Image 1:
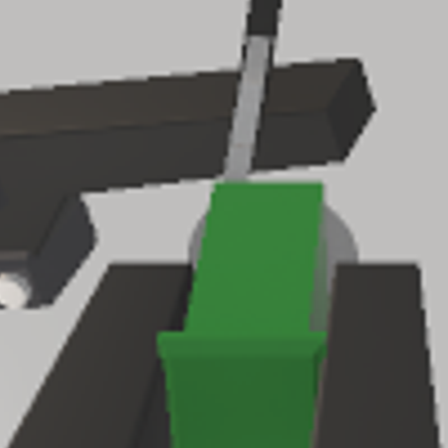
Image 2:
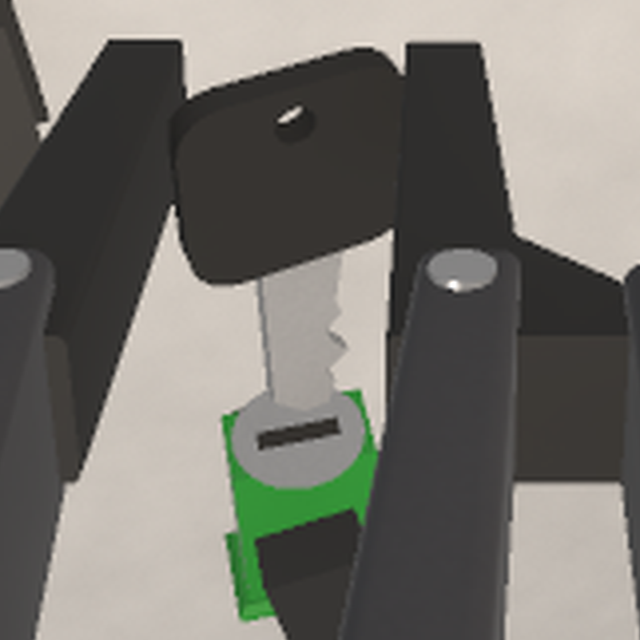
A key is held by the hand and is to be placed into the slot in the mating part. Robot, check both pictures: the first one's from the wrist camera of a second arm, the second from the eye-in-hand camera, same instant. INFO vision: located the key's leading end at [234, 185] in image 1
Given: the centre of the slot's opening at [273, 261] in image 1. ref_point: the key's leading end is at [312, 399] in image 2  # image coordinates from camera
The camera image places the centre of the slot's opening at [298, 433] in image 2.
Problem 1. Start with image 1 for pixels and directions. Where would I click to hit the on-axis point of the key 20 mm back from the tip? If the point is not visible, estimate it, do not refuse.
[252, 85]
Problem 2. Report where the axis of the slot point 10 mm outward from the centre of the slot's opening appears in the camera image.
[281, 203]
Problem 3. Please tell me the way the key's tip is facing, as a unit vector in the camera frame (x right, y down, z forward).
[0.00, 0.58, -0.82]
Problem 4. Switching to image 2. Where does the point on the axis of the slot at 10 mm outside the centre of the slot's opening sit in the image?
[293, 377]
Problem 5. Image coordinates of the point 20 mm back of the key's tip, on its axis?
[302, 271]
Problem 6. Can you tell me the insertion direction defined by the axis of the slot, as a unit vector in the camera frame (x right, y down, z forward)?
[-0.02, 0.75, 0.66]
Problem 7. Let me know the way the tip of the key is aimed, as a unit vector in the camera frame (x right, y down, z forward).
[-0.02, 0.75, 0.66]
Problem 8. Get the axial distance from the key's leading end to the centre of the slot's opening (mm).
11
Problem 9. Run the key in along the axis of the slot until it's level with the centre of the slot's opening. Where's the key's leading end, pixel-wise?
[317, 461]
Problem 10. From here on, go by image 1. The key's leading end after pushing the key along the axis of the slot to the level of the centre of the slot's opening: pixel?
[223, 248]
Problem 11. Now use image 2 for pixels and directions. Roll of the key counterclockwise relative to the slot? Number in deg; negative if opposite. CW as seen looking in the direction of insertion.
11
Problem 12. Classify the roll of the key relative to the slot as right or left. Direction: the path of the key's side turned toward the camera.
Right
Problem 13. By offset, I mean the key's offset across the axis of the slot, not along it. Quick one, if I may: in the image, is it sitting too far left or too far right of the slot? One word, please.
right
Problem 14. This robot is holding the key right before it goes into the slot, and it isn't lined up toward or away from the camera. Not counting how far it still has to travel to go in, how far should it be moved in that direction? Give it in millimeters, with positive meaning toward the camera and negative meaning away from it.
-4 mm
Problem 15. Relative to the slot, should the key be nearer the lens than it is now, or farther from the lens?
Farther
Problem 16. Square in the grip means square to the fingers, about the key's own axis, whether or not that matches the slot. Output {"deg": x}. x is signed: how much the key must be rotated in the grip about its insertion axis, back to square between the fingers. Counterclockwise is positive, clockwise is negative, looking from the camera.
{"deg": -25}
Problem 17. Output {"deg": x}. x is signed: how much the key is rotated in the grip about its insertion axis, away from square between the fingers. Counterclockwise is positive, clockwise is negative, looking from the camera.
{"deg": 25}
